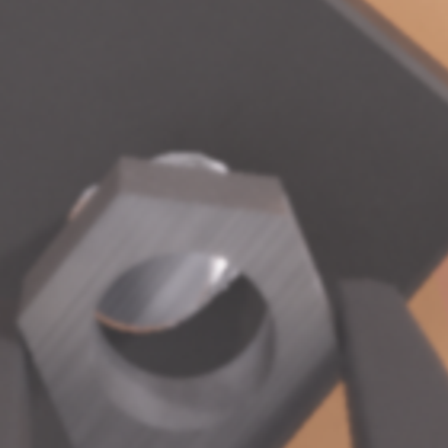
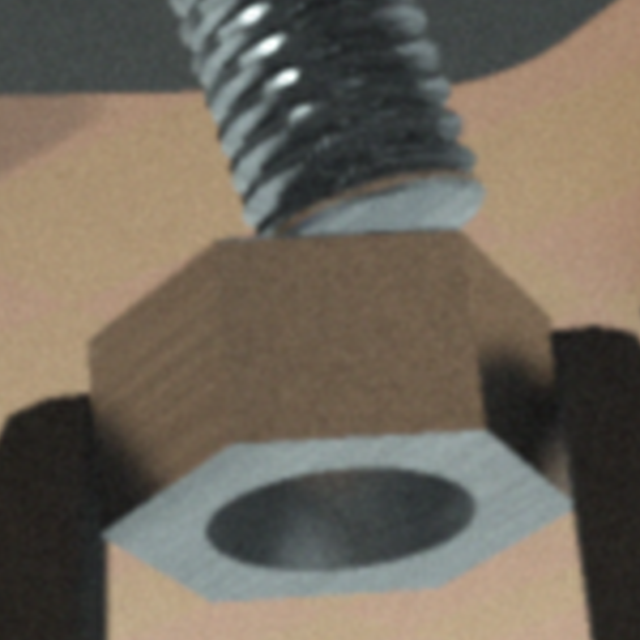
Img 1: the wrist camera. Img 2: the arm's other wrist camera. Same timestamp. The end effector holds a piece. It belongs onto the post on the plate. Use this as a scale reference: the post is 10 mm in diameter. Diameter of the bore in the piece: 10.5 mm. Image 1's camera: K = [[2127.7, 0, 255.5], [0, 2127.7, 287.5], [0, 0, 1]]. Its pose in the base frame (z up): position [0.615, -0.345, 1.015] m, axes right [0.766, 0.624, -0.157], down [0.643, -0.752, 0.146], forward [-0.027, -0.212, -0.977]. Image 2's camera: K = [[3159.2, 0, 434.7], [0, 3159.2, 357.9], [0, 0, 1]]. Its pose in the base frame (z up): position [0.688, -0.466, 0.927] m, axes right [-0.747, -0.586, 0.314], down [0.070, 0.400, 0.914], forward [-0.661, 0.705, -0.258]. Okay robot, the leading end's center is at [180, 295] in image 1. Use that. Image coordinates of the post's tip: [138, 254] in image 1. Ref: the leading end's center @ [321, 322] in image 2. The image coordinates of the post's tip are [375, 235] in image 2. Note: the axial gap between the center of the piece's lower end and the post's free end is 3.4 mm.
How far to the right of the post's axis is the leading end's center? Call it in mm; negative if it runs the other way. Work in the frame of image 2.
-3.2
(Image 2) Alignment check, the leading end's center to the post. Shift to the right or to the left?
right
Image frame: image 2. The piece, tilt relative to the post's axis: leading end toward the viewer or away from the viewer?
away
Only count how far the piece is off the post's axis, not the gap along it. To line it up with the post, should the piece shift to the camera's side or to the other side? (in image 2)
the other side
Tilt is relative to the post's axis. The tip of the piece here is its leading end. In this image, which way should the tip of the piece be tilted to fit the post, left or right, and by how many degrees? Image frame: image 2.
Left, 11 degrees
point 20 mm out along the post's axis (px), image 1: [56, 304]
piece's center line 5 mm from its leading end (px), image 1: [181, 322]
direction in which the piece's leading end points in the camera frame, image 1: [-0.05, -0.30, 0.95]
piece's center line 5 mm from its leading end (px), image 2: [333, 438]
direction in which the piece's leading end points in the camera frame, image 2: [-0.11, -0.90, 0.41]
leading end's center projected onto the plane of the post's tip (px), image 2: [295, 245]
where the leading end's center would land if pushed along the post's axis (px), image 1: [191, 287]
